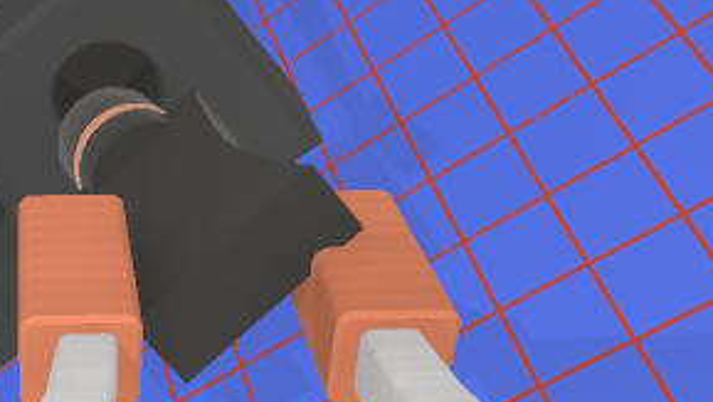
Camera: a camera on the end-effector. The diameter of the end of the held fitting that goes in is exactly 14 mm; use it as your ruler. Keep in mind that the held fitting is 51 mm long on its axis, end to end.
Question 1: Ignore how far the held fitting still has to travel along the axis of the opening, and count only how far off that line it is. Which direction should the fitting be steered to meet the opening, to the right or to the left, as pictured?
It should be steered to the right.
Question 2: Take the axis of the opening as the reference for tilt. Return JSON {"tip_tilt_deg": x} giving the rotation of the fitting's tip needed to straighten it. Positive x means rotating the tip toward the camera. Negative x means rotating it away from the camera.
{"tip_tilt_deg": 9}
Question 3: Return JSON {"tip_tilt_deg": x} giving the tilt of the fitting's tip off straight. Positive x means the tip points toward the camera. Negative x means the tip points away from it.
{"tip_tilt_deg": -9}
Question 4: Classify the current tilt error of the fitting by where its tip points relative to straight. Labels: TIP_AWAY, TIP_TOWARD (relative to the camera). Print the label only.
TIP_AWAY
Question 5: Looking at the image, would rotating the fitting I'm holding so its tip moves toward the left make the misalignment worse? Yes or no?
Yes
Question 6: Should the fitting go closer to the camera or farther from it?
Closer
